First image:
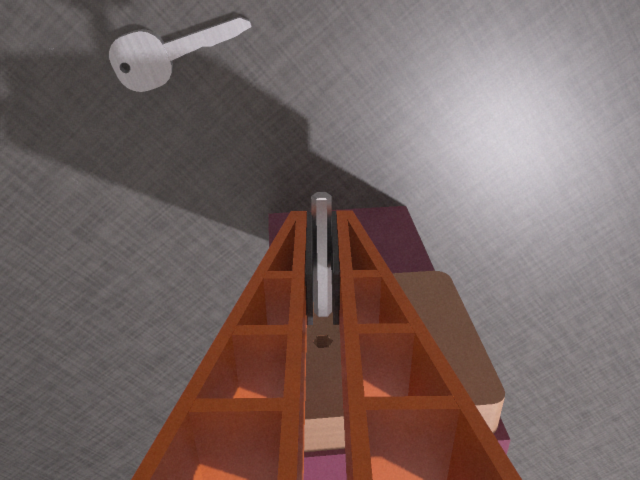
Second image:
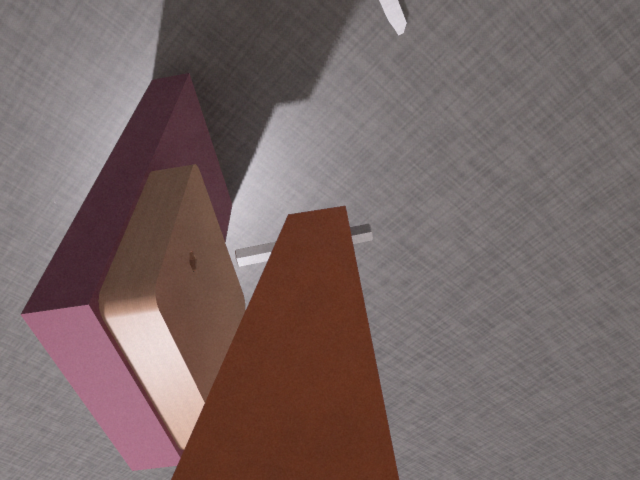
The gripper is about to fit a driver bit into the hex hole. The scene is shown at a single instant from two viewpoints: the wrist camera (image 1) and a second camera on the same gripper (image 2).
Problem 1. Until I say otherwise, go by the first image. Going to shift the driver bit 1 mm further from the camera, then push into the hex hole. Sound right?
No. Tilt the driver bit's tail end 5.0° nearer to the camera, pivoting on its tip. Turn it 5.0° anticlockwise, as seen from its tail end. Then make that move, and push it straight in.
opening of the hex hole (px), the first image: [322, 341]
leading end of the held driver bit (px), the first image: [322, 312]
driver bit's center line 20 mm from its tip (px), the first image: [322, 250]
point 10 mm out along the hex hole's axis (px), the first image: [322, 315]
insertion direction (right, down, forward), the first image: [0.01, 0.84, 0.55]
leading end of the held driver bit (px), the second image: [237, 258]
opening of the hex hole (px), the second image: [193, 261]
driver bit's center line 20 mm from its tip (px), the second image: [312, 243]
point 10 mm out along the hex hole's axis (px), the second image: [229, 255]
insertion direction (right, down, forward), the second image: [-0.99, 0.15, 0.09]
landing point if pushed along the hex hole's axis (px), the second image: [192, 264]
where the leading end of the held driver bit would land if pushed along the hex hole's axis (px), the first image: [323, 344]
